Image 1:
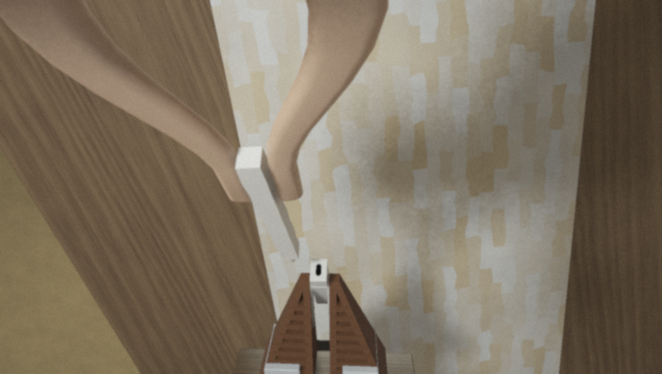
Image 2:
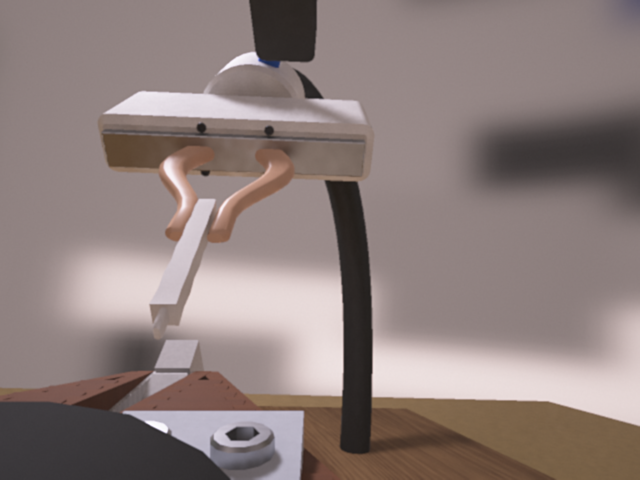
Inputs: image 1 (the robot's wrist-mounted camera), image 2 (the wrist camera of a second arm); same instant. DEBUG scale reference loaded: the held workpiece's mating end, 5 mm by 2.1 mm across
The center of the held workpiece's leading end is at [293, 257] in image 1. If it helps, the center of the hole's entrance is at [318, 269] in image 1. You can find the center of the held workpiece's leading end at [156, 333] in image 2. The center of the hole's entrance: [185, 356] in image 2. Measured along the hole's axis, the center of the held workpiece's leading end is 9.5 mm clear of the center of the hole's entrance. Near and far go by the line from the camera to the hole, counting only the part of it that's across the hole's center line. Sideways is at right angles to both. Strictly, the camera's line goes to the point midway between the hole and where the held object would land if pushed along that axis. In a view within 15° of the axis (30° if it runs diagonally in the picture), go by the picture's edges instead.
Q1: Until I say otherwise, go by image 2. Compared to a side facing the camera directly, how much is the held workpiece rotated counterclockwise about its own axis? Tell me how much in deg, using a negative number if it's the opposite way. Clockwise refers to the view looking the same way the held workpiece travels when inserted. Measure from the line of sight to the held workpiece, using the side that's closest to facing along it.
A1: -23

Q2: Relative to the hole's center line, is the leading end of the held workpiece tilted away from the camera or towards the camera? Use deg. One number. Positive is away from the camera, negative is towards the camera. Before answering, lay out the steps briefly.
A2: Leading end at [156, 333]
50 mm back along its center line: [197, 233]
If it were straight, that would be at [202, 232]
The difference has a component of 2.5 px away from the camera
At about 2.47 px/mm, that's 2.5 / 2.47 = 1.0 mm
Its back end leans asin(1.0 / 50) = 1° that way, so its leading end points towards the camera
=> -1

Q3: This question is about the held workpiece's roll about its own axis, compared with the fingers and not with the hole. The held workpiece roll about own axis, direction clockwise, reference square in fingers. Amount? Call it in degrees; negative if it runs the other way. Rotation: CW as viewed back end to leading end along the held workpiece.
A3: 0

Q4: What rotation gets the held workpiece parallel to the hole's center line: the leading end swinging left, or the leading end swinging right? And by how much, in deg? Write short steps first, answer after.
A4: Leading end at [156, 333]
50 mm back along its center line: [197, 233]
If it were straight, that would be at [202, 232]
The difference has a component of 4.4 px left
At about 3.01 px/mm, that's 4.4 / 3.01 = 1.5 mm
Its back end leans asin(1.5 / 50) = 2° that way, so its leading end points right
=> 2° left

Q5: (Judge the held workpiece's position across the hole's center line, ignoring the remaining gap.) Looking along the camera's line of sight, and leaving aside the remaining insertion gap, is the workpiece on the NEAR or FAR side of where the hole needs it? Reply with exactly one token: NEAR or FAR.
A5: FAR

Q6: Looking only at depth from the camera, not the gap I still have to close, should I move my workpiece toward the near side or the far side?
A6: Toward the near side.
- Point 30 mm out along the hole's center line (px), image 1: [312, 243]
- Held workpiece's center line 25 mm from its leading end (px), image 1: [282, 232]
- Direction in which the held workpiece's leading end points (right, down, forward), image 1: [0.08, 0.52, 0.85]
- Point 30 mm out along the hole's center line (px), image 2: [213, 277]
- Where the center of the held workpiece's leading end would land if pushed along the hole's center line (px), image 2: [143, 363]
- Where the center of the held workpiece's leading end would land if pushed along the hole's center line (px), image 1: [296, 264]
